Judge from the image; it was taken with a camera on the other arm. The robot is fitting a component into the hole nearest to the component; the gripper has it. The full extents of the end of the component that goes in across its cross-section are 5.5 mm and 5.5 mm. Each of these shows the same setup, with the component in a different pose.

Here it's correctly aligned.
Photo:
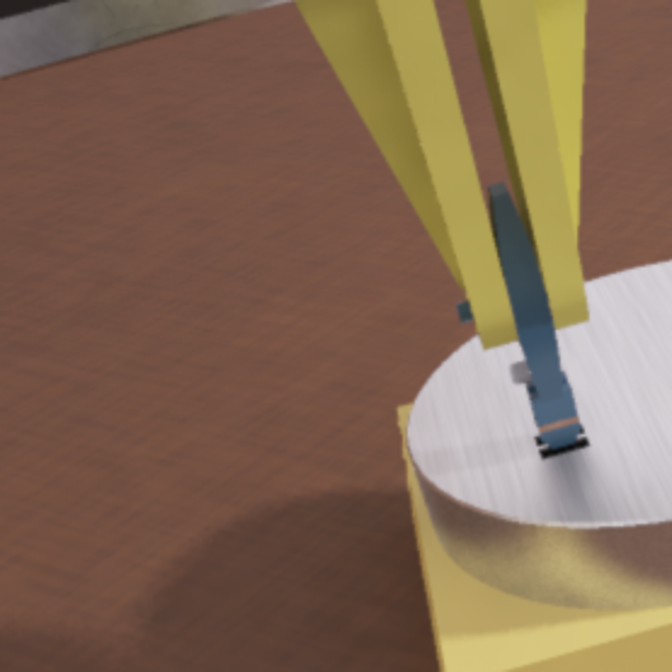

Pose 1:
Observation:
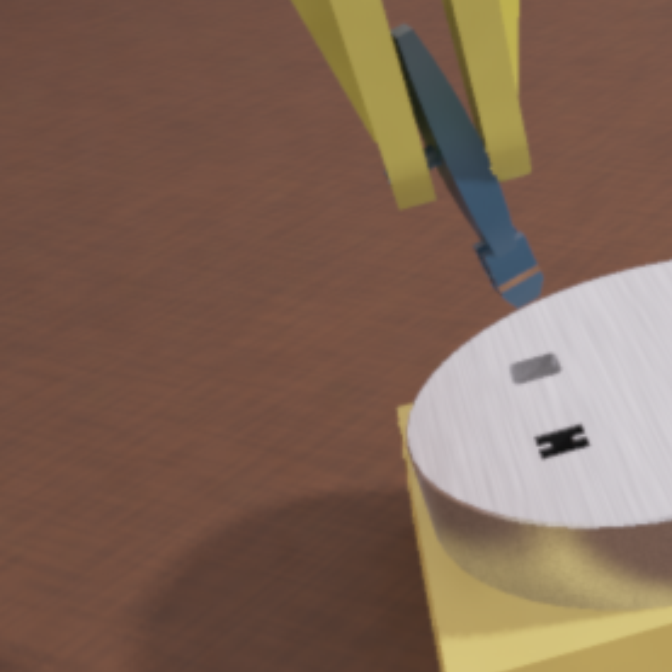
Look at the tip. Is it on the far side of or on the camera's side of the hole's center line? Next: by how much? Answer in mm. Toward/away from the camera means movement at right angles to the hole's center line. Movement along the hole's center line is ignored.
far side, 1.2 mm
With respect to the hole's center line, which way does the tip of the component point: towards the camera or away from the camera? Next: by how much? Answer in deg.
away, 0.7°

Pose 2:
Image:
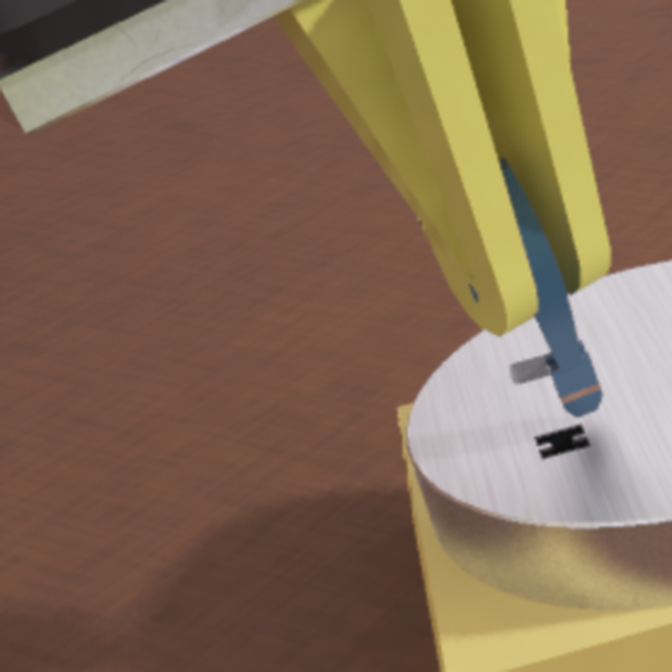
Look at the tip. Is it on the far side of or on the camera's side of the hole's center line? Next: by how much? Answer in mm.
far side, 3.8 mm
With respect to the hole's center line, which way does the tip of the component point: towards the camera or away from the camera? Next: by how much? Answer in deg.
away, 0.2°

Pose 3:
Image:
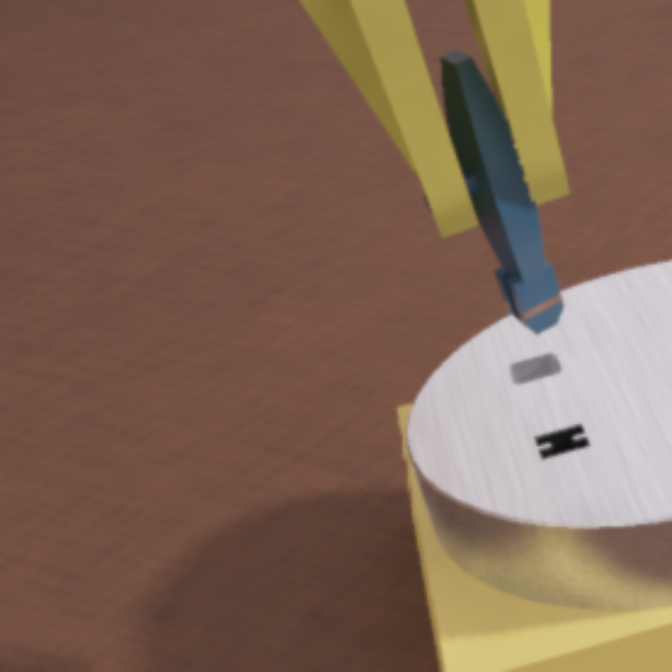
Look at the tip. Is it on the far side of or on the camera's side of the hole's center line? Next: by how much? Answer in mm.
far side, 0.9 mm
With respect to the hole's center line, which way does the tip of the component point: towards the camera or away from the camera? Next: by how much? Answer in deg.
away, 4.6°

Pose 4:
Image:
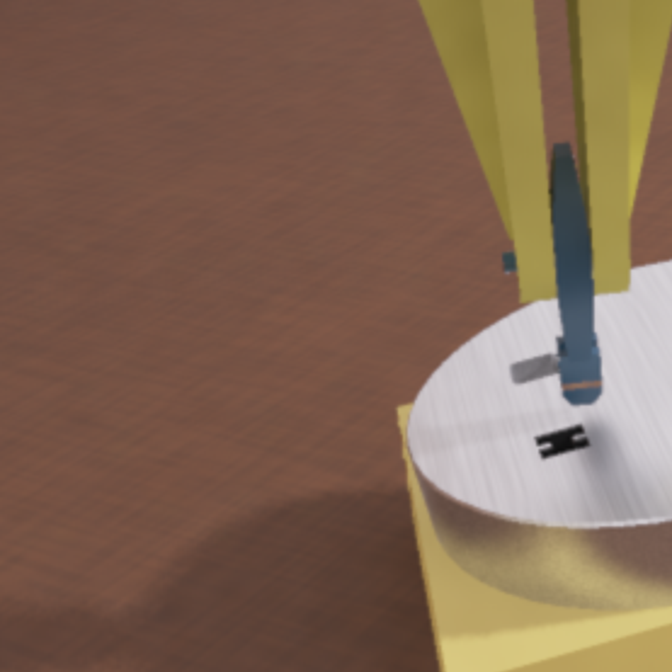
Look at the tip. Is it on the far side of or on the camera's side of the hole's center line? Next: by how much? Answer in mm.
far side, 6.3 mm
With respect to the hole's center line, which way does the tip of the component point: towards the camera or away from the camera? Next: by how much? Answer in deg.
away, 5.0°
